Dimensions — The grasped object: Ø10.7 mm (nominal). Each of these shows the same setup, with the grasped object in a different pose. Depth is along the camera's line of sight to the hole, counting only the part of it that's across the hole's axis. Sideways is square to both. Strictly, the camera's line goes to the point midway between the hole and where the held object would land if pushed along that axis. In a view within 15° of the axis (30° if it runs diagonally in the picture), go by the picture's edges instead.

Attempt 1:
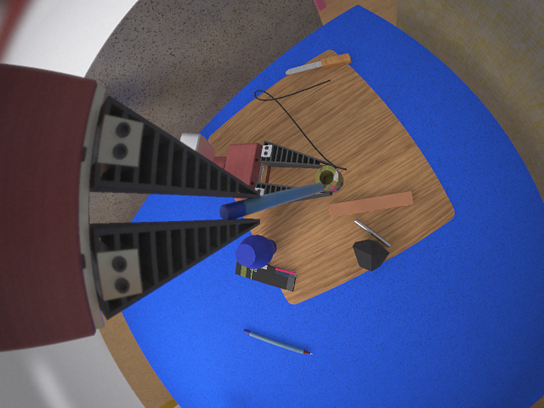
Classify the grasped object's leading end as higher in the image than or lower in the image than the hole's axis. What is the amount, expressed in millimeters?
lower, 8.4 mm
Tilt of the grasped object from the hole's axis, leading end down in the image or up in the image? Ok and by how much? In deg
up, 16°
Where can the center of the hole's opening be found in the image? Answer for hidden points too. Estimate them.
(326, 177)

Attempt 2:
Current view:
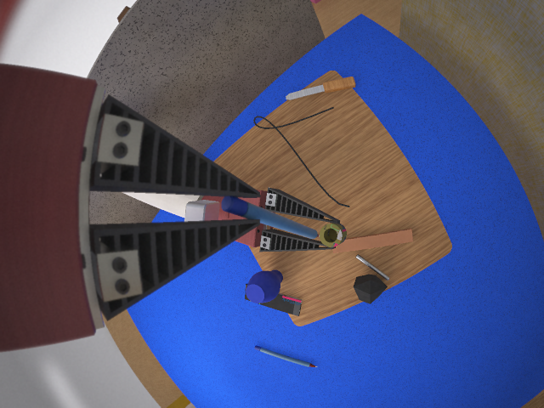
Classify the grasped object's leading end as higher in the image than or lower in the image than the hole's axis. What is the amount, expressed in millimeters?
higher, 3.4 mm
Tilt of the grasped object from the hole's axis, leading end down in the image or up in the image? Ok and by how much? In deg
down, 13°
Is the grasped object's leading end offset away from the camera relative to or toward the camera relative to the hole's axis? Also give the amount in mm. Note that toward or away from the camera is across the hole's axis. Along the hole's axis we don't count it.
away, 9.1 mm
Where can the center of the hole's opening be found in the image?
(330, 235)
